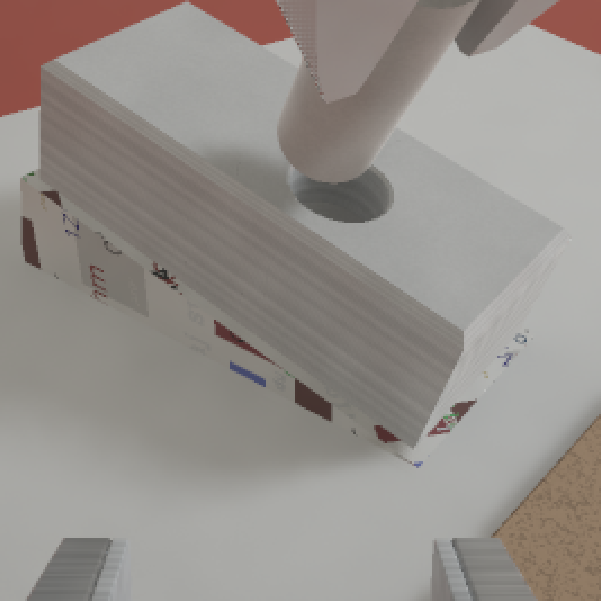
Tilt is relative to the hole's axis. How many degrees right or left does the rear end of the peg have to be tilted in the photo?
7° left.
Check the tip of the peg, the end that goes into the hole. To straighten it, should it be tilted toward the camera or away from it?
Toward the camera
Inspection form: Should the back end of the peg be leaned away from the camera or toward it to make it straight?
The back end should be leaned 26° away from the camera.
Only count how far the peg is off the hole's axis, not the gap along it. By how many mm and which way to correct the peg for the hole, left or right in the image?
5 mm right
